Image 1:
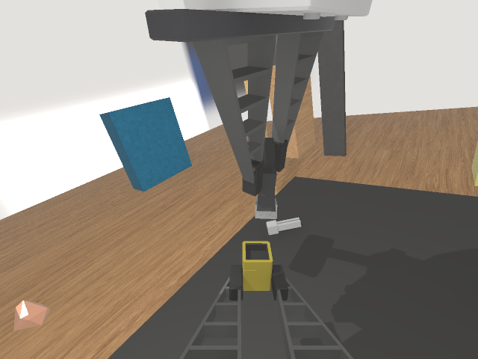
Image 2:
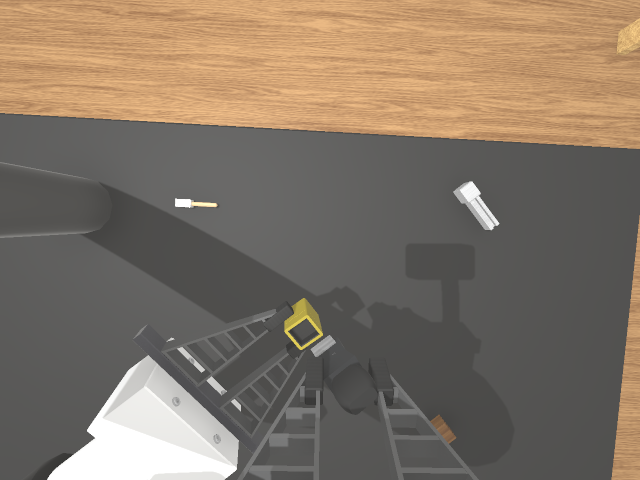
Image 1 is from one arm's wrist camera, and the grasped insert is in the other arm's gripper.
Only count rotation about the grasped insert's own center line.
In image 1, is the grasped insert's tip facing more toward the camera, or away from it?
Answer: Away
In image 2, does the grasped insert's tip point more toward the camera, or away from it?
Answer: Away
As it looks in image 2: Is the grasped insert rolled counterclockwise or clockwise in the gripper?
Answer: Counterclockwise
